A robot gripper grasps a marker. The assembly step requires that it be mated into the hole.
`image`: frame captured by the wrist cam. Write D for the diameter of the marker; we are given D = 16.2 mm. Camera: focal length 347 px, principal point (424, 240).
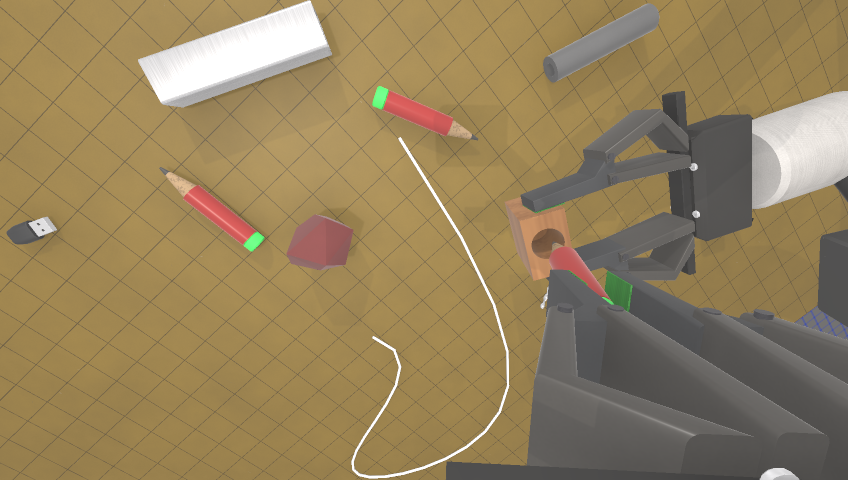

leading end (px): (553, 242)
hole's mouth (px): (548, 243)
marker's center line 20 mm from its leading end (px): (560, 254)
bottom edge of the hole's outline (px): (546, 258)
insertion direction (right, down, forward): [0.03, -0.35, 0.94]
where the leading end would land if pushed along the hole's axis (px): (552, 241)
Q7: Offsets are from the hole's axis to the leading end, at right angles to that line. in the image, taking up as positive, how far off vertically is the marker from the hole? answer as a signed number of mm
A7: +1.6 mm
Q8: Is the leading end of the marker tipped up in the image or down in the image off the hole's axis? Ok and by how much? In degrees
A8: 0°
